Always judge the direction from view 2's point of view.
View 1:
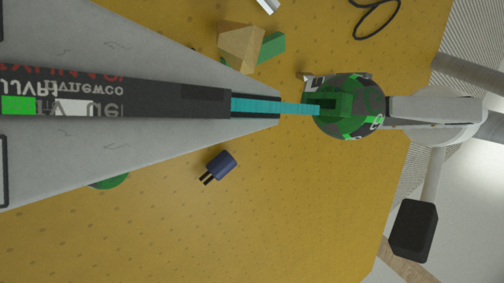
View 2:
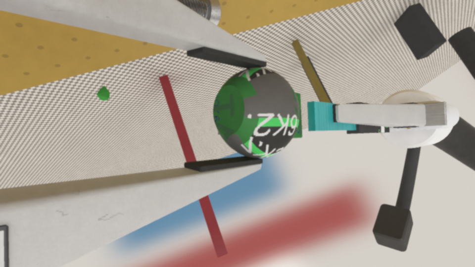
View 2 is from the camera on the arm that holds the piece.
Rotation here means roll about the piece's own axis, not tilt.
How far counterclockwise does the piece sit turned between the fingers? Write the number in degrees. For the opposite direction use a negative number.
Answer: 7.2

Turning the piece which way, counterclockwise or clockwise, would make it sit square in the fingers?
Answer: Clockwise
